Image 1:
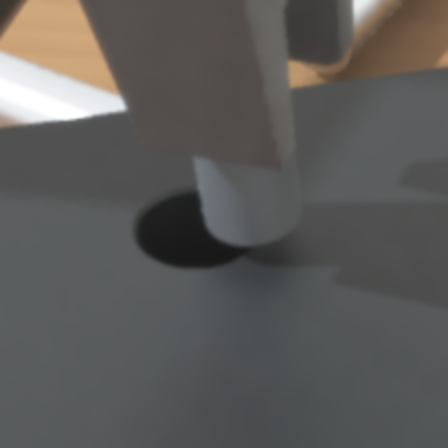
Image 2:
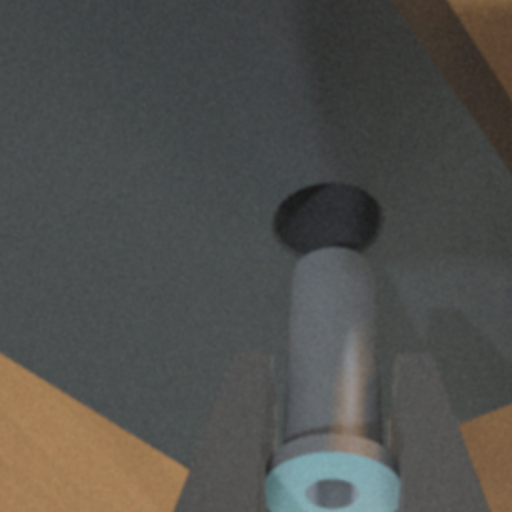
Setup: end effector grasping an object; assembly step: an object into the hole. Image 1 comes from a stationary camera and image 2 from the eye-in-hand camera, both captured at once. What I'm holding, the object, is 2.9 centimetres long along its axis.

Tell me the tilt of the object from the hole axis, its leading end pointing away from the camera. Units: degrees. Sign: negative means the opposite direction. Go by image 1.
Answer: +2.3
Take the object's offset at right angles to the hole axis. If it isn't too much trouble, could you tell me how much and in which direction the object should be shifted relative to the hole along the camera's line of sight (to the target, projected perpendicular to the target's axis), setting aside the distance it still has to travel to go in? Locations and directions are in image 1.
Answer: 1.8 mm away from the camera
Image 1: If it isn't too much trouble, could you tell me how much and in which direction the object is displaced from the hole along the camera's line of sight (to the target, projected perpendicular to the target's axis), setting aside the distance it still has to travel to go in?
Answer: 1.8 mm toward the camera
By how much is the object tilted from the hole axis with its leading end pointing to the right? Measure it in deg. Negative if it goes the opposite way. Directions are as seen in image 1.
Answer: +6.3
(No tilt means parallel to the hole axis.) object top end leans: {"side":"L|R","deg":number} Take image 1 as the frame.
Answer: {"side":"L","deg":6.3}
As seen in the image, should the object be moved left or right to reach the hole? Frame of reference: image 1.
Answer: Left
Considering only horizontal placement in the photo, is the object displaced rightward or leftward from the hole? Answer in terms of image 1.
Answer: It's displaced rightward.
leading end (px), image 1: (254, 212)
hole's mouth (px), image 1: (197, 226)
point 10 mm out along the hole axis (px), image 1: (194, 149)
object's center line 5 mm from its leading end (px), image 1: (247, 174)
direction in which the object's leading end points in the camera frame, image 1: [0.05, 0.76, 0.65]
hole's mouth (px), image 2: (328, 224)
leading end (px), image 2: (334, 278)
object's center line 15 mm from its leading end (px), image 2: (333, 378)
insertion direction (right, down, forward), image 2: [-0.07, -0.72, 0.69]
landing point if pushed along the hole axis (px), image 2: (332, 258)
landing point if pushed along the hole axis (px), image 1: (254, 236)
